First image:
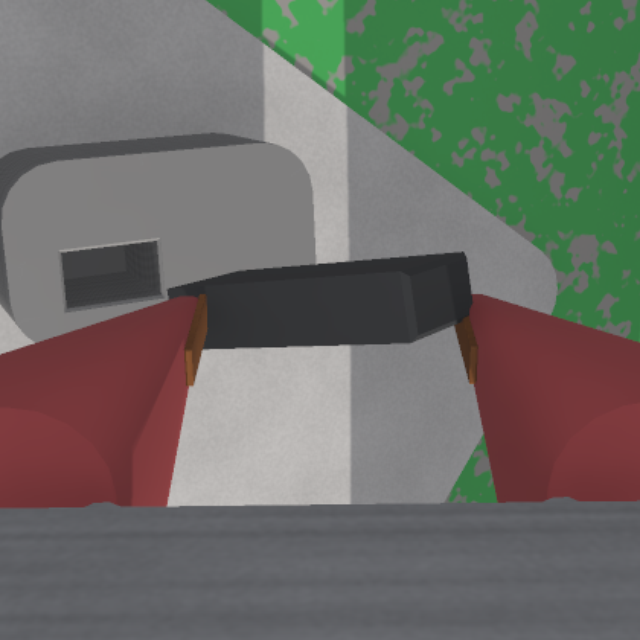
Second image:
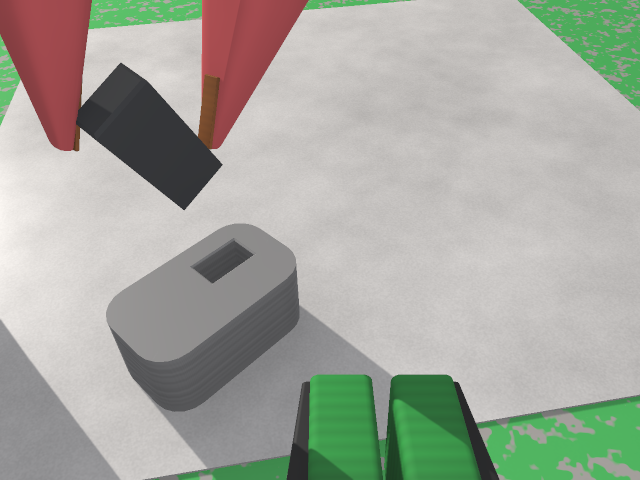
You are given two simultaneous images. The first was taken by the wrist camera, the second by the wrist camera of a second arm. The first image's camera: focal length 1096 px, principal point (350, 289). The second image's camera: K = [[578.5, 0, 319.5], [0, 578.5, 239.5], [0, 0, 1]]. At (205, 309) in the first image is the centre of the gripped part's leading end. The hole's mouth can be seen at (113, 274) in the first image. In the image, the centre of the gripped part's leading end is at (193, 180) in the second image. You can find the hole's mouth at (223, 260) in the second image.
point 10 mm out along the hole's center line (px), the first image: (130, 286)
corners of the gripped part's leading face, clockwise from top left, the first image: (167, 293), (233, 276), (240, 323), (176, 343)
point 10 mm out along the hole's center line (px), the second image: (218, 235)
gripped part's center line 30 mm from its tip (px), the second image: (130, 121)
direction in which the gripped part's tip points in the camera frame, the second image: [0.23, 0.31, 0.92]
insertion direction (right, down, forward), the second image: [0.02, 0.73, 0.68]
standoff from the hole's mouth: 32.6 mm
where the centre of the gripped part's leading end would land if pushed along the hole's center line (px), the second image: (212, 269)
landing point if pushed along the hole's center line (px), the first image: (139, 267)
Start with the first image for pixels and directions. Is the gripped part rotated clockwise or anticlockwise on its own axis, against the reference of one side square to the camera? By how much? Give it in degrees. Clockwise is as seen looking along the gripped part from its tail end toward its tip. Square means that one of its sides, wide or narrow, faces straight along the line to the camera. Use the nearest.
anticlockwise, 9 degrees
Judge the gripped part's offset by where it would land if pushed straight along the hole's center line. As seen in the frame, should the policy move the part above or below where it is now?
Below
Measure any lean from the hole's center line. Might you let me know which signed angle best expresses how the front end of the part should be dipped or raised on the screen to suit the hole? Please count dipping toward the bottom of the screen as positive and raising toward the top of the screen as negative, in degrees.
-10°
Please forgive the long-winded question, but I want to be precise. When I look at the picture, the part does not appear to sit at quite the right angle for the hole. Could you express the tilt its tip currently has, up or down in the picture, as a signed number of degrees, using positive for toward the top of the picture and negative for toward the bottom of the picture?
-10°
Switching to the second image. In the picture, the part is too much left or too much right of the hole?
Too much left
